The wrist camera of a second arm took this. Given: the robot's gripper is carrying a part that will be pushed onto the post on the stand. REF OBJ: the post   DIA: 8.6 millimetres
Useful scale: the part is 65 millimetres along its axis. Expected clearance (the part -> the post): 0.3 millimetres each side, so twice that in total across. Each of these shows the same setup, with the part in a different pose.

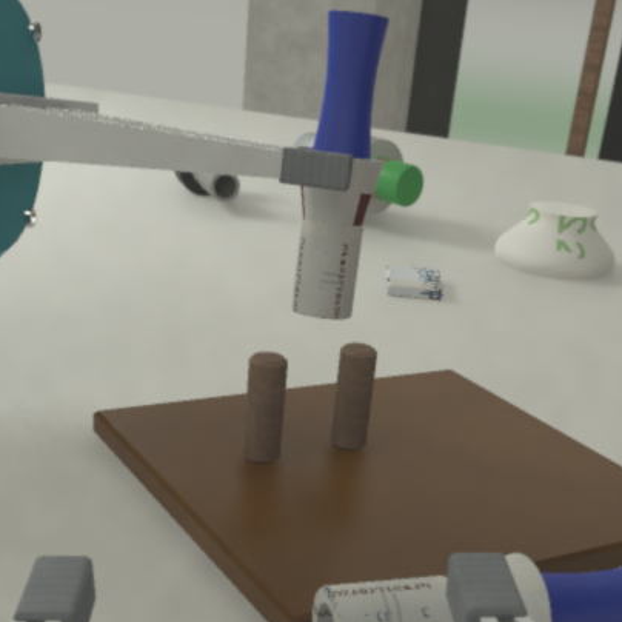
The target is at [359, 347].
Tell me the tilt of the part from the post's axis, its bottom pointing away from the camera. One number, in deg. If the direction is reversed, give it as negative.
-7
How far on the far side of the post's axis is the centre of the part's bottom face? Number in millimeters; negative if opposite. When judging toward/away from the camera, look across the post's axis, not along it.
+19.9

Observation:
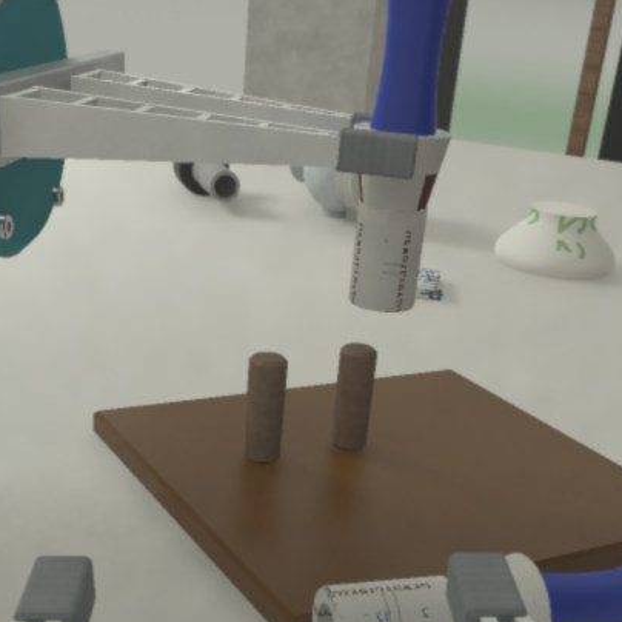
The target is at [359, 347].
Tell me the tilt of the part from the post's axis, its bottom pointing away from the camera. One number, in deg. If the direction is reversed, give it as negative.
0

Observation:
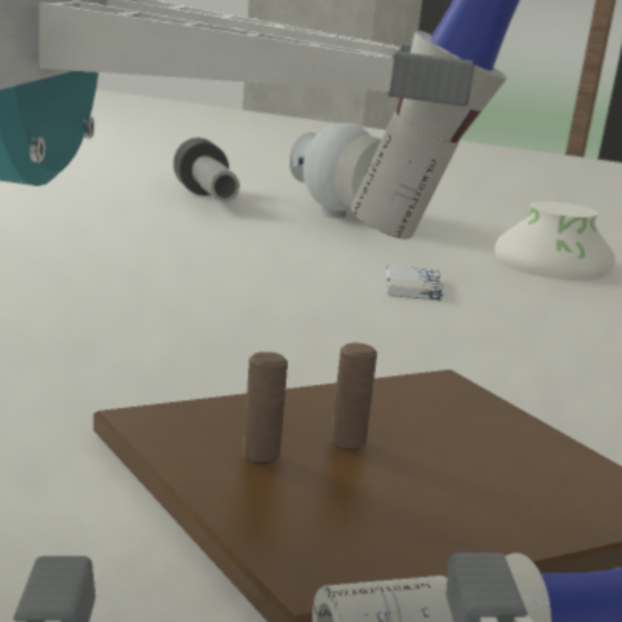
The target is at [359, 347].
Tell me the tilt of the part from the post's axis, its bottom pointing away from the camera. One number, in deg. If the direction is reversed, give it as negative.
+3
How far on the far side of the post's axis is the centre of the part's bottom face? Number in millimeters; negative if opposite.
+0.4

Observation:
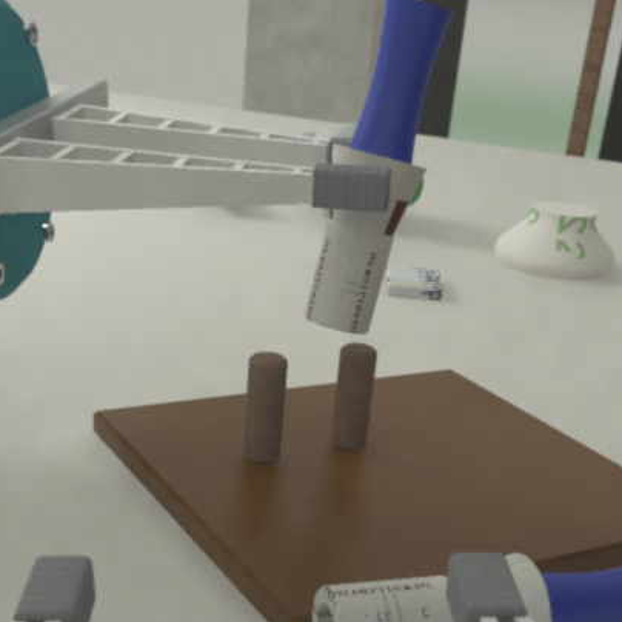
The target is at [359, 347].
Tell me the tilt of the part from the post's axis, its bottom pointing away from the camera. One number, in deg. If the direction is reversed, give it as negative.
-8
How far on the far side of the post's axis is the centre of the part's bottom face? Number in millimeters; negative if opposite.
-3.5

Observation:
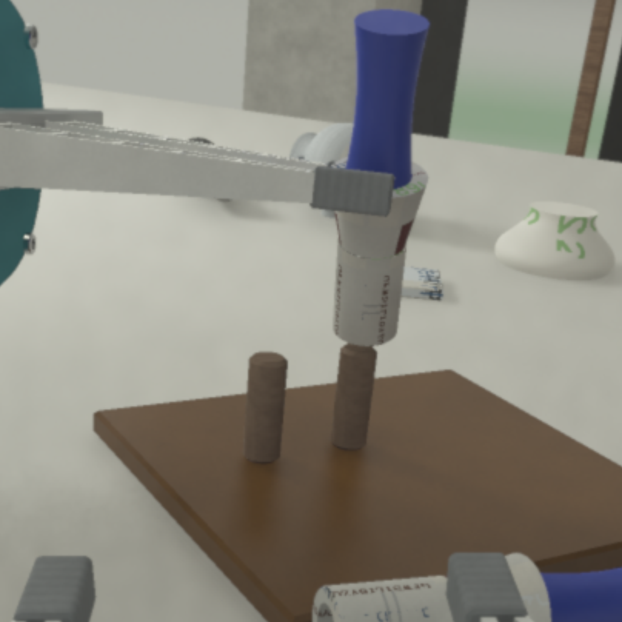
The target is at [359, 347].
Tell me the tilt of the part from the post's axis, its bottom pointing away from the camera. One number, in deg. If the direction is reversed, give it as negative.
+15
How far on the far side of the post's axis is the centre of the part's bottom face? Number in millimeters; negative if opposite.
+1.1

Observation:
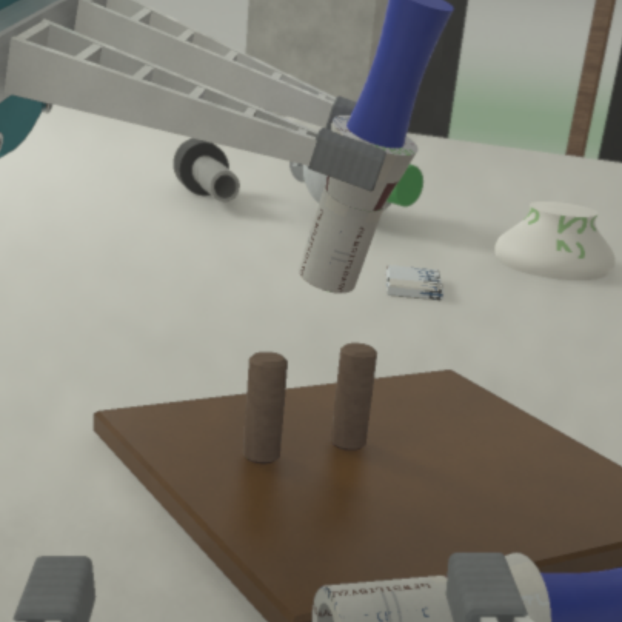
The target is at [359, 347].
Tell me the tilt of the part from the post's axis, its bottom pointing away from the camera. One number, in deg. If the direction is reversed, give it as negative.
+9
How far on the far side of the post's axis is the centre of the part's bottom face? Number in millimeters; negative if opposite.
+26.6

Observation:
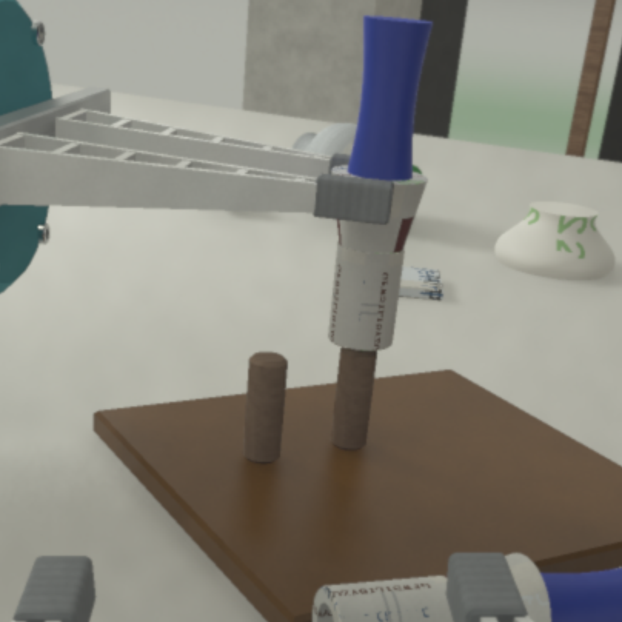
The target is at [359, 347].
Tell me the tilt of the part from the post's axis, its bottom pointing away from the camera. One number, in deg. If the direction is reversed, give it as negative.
0
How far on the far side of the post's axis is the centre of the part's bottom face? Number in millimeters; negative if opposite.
0.0

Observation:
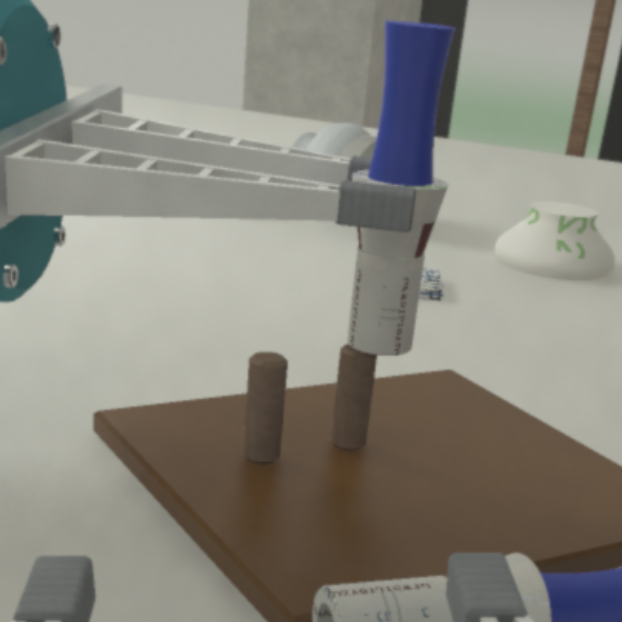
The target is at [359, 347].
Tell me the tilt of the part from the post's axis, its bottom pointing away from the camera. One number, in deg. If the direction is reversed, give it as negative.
0
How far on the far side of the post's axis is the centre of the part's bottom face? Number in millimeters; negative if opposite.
-0.2
